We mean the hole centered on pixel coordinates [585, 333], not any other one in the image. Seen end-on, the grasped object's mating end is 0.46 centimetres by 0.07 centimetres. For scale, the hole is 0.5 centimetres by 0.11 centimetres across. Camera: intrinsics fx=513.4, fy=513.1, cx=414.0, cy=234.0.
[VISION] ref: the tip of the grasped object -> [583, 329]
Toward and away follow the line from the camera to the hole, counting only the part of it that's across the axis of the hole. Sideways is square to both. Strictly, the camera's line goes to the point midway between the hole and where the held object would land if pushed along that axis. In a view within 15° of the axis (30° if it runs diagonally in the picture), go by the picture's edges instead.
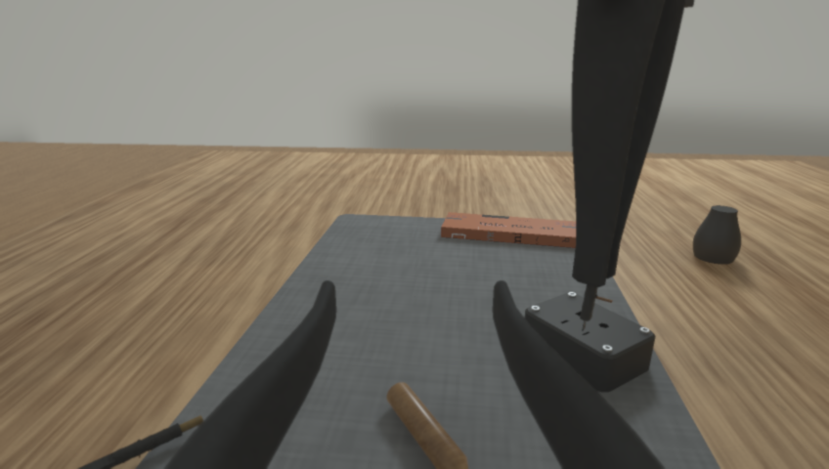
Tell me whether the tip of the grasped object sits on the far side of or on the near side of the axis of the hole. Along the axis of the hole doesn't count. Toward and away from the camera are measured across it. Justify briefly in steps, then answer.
Bottom at [583, 329], hole at [585, 333]
Gap along the axis ≈ 8.7 mm
Pushed straight in, it lands at [581, 345]
Its miss has a component of 12.6 px to the near side
Scale that way ≈ 1.04 px/mm
Offset = 12.6 / 1.04 = 12.1 mm
=> Near side
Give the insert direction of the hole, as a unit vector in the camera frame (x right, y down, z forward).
[0.00, 0.93, 0.36]
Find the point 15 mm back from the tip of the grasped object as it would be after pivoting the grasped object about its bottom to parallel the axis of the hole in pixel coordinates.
[587, 301]
